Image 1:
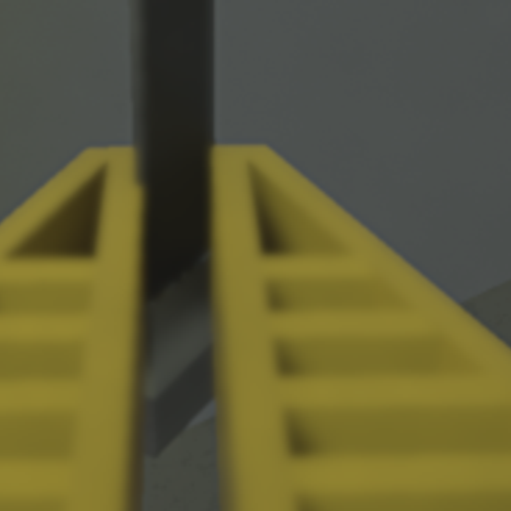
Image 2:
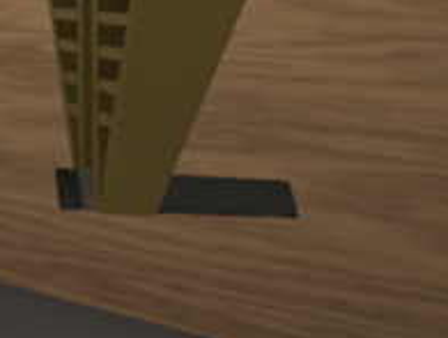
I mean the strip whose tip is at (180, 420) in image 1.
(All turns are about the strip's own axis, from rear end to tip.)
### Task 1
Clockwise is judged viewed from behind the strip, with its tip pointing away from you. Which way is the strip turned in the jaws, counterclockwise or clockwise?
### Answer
Clockwise
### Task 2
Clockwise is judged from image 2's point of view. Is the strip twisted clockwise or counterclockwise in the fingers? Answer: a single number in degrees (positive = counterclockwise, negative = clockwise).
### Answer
+32
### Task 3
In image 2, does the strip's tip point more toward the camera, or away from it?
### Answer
Toward
